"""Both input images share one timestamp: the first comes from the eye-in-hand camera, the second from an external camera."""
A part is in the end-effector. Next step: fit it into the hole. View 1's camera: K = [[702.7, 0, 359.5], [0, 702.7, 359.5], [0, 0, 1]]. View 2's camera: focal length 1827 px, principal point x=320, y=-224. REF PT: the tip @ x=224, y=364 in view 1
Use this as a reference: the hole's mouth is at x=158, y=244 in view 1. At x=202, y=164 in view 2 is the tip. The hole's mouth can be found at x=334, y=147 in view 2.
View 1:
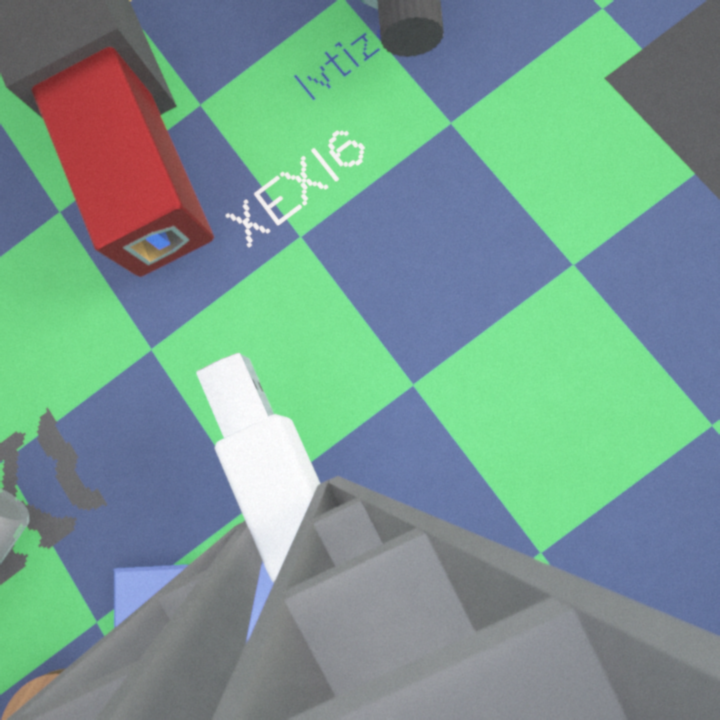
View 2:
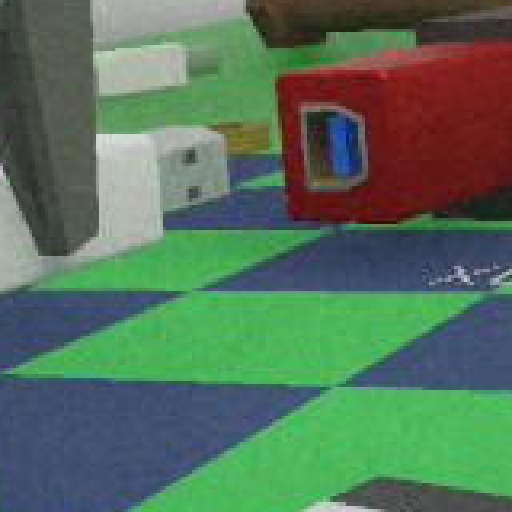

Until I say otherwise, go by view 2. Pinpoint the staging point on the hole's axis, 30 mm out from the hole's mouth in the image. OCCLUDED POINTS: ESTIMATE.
x=153, y=192
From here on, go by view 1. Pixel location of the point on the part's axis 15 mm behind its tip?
x=260, y=447
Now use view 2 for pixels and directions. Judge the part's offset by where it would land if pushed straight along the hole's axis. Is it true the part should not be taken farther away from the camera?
No
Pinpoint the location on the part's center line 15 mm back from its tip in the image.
x=98, y=193
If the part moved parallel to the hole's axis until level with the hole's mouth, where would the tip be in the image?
x=352, y=128
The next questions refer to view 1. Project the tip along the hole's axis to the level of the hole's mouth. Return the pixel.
x=168, y=233
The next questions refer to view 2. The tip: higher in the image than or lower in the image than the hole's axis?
higher
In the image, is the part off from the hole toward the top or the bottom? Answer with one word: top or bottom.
top
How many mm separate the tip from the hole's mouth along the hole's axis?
25.5 mm
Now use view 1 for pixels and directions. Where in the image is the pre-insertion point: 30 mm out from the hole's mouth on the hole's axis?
x=223, y=397
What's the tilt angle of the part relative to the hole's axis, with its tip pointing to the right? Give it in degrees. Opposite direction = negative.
0
